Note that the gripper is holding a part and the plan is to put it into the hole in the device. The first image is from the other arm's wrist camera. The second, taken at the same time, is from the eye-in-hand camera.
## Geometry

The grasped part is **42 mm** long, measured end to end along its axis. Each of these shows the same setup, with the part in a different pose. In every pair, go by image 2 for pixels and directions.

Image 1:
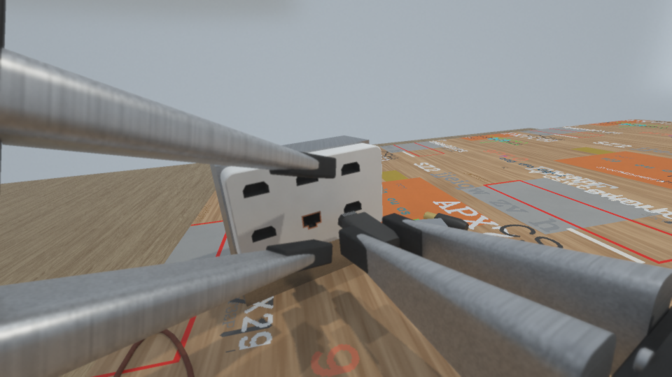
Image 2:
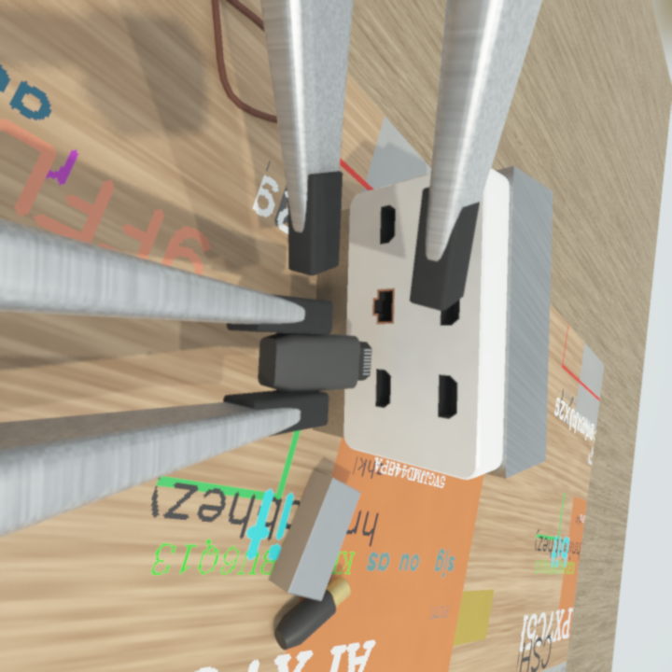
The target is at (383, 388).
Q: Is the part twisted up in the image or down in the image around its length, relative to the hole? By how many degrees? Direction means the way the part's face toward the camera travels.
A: 3° down
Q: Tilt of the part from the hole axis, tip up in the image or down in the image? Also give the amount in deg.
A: 1° down
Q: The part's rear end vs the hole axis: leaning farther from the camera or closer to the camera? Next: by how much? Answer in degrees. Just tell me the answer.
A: 4° farther
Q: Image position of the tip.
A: (365, 360)
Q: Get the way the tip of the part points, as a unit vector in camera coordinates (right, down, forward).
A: [0.76, 0.03, 0.65]

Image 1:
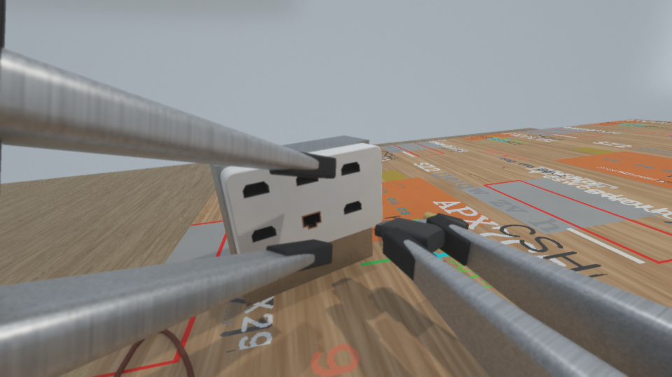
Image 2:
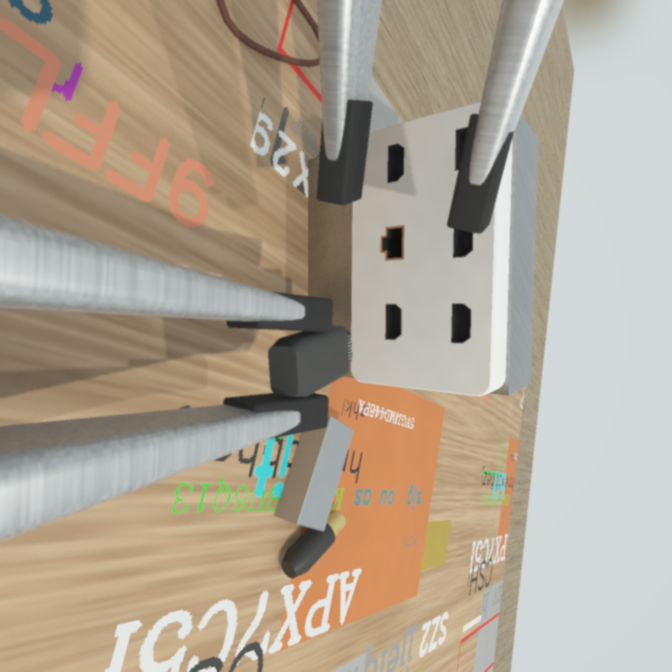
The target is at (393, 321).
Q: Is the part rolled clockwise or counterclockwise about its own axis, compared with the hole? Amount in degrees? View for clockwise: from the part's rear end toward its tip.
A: 0°
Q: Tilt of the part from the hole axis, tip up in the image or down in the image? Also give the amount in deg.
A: 7° up
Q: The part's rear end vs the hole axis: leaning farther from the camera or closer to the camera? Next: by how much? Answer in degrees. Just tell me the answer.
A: 9° closer
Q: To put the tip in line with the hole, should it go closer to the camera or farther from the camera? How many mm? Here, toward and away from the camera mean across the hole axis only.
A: 10.9 mm closer
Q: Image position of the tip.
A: (343, 346)
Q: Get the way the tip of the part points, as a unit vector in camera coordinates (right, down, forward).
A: [0.45, -0.16, 0.88]

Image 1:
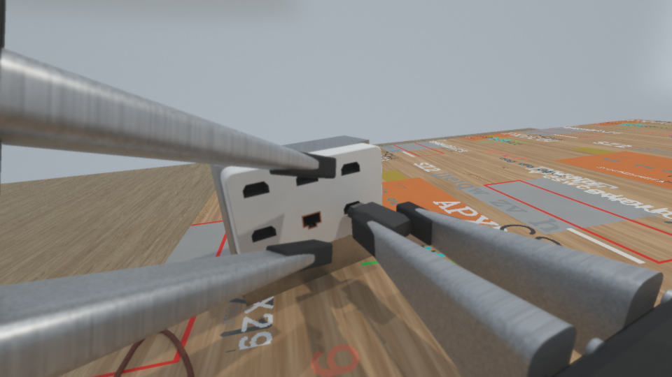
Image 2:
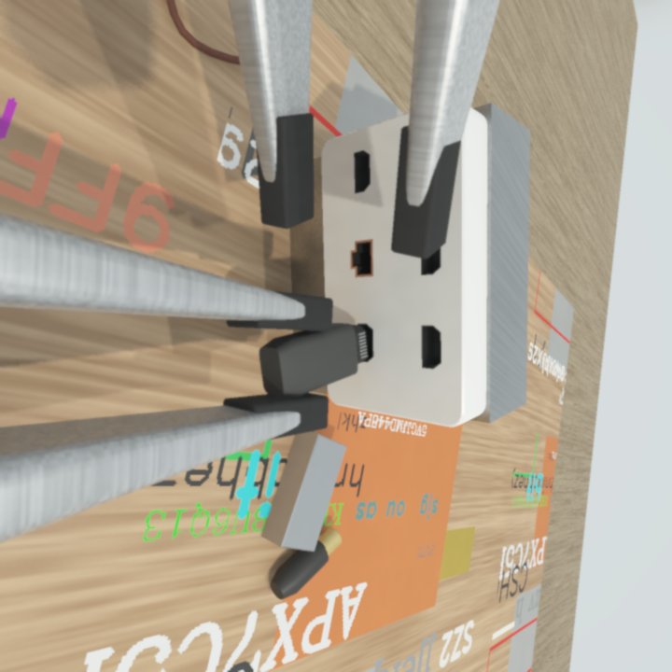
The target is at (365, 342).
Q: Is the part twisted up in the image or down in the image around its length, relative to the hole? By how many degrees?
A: 0°
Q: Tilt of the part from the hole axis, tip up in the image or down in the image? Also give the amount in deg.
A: 6° up
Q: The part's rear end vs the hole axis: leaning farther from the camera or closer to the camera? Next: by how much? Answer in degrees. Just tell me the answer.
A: 3° farther
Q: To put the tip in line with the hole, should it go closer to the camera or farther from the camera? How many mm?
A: 0.0 mm
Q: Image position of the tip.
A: (359, 343)
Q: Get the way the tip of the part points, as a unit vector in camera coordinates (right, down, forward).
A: [0.68, -0.19, 0.70]

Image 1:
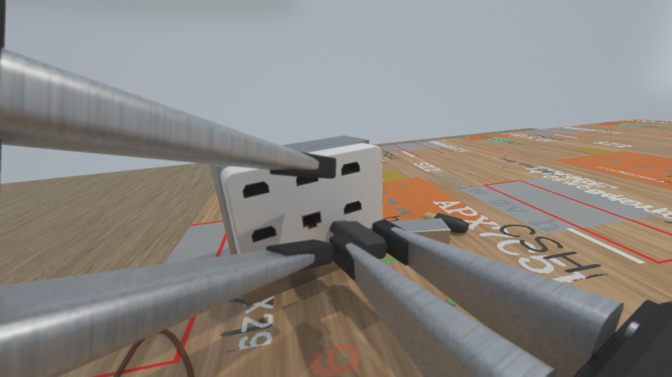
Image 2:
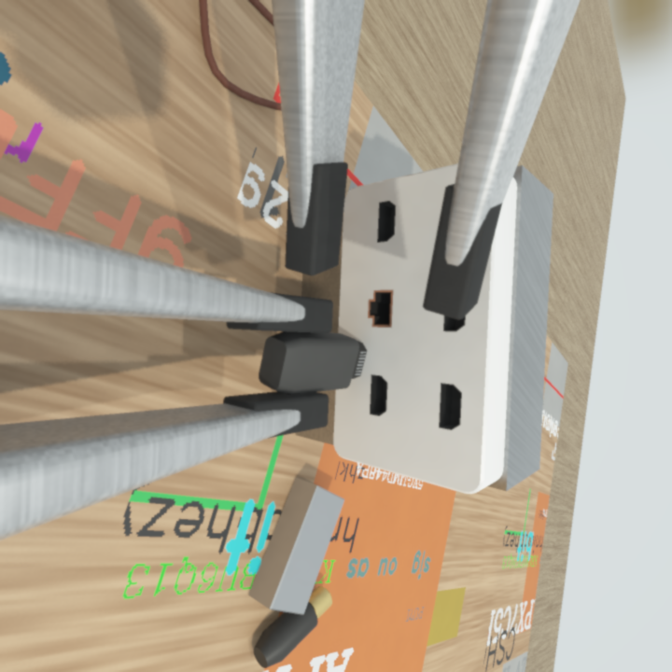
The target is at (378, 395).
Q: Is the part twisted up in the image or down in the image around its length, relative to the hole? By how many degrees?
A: 14° down
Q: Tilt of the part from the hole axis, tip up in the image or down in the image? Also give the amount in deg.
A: 0°
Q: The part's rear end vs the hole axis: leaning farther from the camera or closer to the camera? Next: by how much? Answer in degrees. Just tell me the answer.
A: 0°
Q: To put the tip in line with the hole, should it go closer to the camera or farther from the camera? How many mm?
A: 7.8 mm closer
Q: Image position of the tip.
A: (357, 360)
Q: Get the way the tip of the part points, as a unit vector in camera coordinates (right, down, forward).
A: [0.65, 0.02, 0.76]

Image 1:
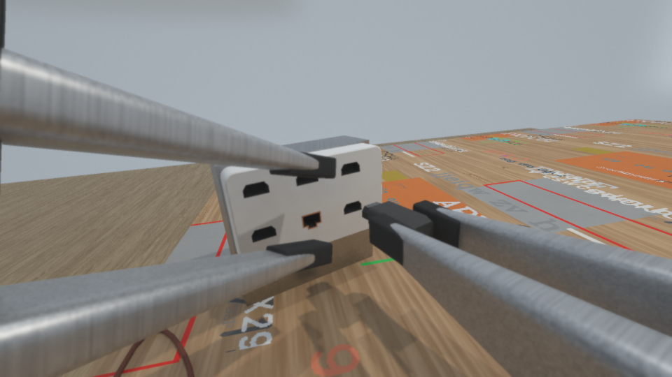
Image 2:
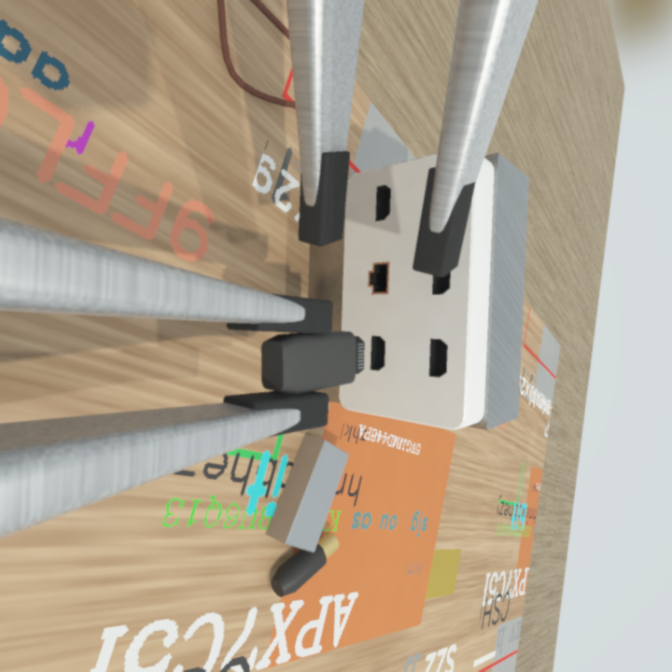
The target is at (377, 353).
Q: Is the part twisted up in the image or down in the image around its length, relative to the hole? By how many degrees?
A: 0°
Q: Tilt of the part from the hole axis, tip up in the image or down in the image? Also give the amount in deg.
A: 3° up
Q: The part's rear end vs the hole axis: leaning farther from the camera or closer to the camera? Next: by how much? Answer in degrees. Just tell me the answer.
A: 0°
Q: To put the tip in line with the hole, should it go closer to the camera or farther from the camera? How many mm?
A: 6.4 mm farther
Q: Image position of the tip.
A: (357, 354)
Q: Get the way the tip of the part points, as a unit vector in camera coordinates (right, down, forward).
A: [0.66, -0.05, 0.75]
